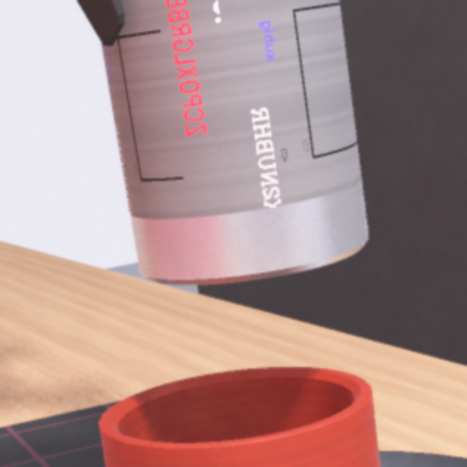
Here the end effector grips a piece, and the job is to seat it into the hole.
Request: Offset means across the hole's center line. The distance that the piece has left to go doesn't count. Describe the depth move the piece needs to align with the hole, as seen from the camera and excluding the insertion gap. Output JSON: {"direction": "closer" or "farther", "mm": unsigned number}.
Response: {"direction": "closer", "mm": 14.8}

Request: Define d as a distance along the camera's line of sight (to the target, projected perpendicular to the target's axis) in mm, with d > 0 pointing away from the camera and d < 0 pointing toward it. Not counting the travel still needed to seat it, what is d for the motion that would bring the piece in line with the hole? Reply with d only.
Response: -14.8

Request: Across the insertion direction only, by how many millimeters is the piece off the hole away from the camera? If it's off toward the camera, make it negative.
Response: +14.8 mm

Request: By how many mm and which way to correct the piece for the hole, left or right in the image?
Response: 10.5 mm left

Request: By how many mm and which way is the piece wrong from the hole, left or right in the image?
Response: 10.5 mm right

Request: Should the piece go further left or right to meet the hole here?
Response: left
